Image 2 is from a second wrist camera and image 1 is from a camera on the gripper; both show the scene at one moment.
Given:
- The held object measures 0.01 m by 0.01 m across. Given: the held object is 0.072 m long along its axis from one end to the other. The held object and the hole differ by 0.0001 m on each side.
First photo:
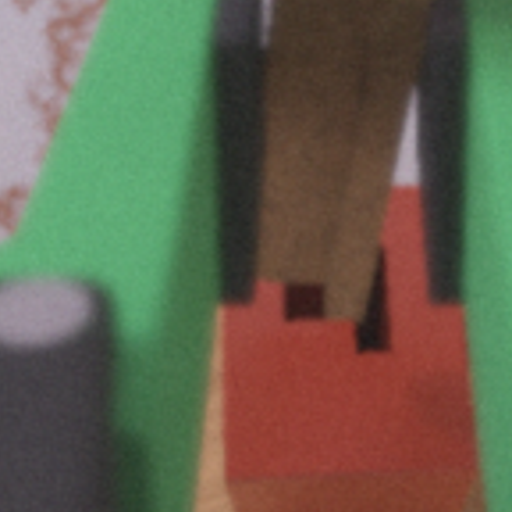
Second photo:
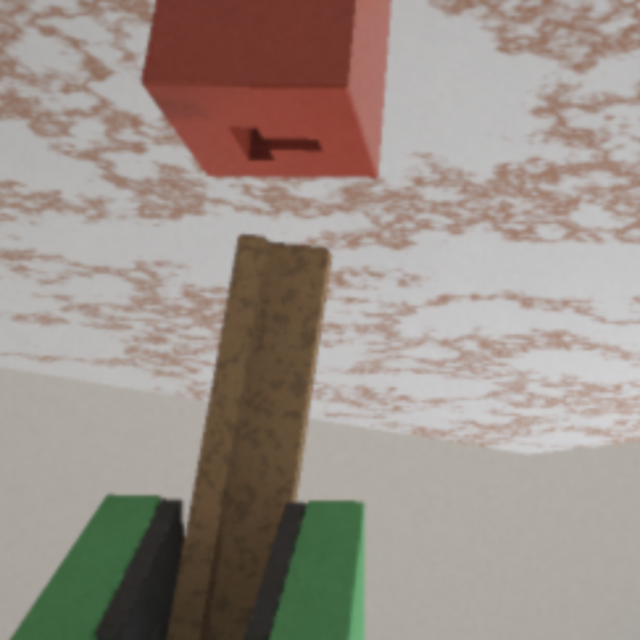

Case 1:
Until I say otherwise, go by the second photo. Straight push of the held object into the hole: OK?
No. Swing the held object's tail end 3° right and 8° towards the camera, pivoting on its tip. Roll it 3° counterclockwise, as seen from its tail end. Shift the held object 2.5 mm left and 0.9 mm away from the camera. Then guide it straight in.
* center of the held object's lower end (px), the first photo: (305, 266)
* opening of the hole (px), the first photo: (335, 300)
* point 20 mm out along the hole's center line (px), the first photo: (335, 238)
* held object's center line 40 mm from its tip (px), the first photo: (338, 35)
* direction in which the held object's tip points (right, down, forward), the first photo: [-0.08, 0.60, 0.79]
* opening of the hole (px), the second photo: (279, 144)
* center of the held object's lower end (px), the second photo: (289, 245)
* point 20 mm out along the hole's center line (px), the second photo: (260, 302)
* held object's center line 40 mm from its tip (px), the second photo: (230, 612)
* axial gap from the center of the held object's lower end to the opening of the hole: 13.1 mm
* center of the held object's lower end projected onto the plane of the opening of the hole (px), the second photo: (300, 143)
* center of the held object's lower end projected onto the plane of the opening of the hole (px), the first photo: (308, 304)
